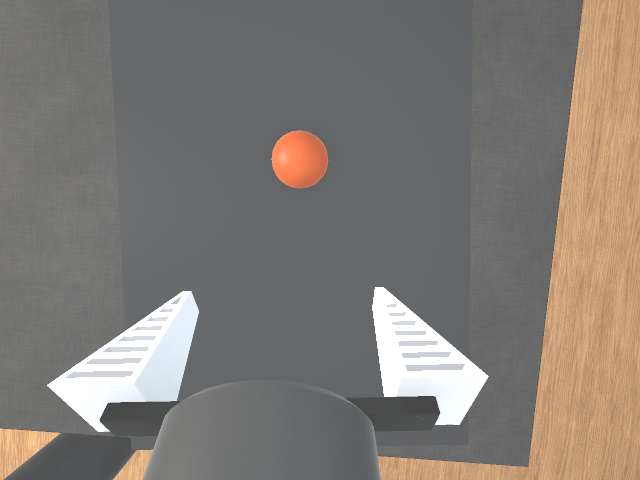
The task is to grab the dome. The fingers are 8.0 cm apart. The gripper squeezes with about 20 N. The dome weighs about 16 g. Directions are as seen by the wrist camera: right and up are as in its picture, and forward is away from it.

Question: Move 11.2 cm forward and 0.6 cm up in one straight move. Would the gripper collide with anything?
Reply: No.
